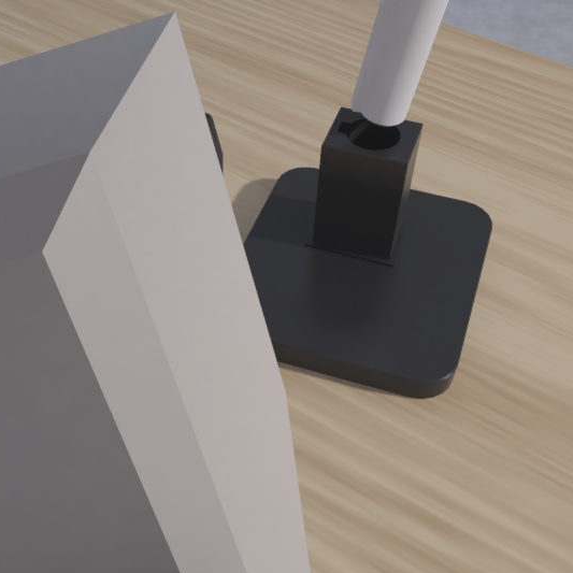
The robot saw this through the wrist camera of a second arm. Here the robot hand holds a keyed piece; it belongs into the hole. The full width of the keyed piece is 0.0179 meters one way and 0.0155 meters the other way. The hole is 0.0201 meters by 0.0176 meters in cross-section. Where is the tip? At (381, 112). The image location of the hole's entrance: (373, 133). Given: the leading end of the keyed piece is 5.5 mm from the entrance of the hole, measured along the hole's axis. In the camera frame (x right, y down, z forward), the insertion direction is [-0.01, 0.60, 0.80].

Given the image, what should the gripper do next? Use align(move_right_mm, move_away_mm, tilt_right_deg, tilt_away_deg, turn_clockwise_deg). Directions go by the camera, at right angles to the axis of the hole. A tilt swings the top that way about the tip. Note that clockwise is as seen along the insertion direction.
align(-1.5, -3.6, -9, 2, 23)
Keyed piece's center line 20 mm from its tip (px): (400, 55)
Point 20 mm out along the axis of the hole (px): (381, 75)
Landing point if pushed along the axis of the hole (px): (379, 127)
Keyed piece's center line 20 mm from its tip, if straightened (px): (390, 52)
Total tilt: 9 deg
